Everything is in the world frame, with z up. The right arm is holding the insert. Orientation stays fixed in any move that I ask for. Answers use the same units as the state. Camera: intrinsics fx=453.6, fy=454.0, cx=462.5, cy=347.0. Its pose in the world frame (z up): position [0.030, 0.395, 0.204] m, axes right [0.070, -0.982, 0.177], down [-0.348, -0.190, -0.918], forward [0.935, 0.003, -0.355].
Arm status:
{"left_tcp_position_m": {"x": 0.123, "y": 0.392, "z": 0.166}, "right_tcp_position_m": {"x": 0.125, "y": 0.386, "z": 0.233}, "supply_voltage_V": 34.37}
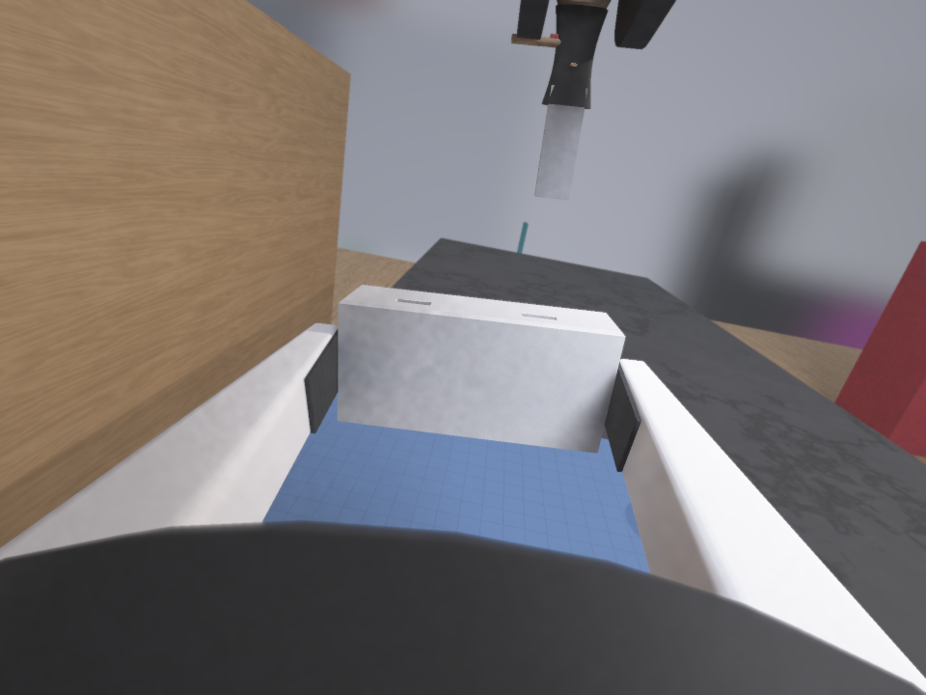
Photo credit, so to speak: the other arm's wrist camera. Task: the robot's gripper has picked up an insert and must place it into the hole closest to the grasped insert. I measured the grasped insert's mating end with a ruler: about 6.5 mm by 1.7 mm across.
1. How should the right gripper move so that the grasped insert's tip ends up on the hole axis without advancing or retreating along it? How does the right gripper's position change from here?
{"x": -0.001, "y": -0.001, "z": 0.000}
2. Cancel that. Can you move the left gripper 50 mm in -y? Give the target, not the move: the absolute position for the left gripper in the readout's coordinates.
{"x": 0.123, "y": 0.342, "z": 0.166}
